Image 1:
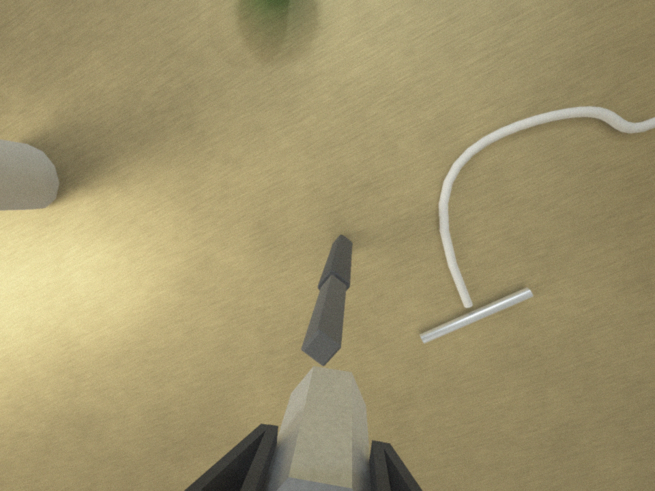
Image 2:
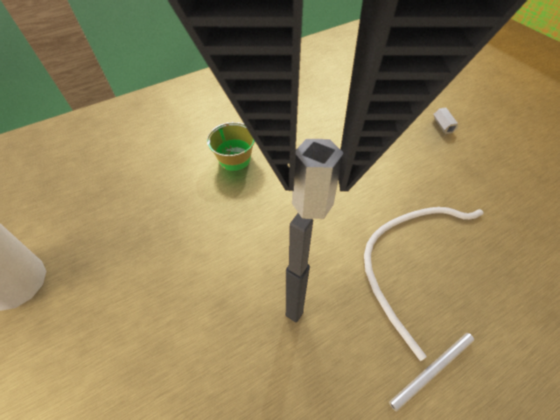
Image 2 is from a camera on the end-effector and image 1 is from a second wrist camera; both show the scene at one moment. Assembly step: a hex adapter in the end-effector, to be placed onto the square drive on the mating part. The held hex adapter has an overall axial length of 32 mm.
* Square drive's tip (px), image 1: [320, 349]
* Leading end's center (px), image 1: [328, 398]
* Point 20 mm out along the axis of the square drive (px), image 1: [311, 394]
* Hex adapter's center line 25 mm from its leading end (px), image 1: [318, 489]
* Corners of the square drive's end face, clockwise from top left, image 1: [318, 333], [338, 348], [322, 365], [303, 350]
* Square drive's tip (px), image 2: [301, 220]
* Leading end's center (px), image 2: [312, 204]
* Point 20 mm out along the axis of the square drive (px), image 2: [303, 197]
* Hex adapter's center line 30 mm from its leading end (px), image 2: [318, 155]
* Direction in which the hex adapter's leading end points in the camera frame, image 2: [0.00, 0.63, 0.77]
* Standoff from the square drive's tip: 1.76 cm
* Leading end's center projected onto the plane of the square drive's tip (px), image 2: [310, 225]
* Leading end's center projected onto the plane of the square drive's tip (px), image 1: [333, 358]

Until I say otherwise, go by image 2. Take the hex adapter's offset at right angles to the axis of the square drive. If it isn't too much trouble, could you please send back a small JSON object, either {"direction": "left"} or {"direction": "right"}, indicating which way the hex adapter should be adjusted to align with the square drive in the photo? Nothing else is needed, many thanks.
{"direction": "left"}

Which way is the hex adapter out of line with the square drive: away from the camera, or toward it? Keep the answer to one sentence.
It is out of line toward the camera.

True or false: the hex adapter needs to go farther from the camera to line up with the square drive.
True

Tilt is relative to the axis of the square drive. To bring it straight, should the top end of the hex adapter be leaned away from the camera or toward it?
Lean it 5 degrees toward the camera.

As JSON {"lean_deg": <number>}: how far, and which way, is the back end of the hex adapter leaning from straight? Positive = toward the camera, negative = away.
{"lean_deg": -5}

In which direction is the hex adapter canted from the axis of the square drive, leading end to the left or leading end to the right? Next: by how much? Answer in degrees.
0 deg

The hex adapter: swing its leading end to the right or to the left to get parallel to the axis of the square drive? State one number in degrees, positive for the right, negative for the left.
0
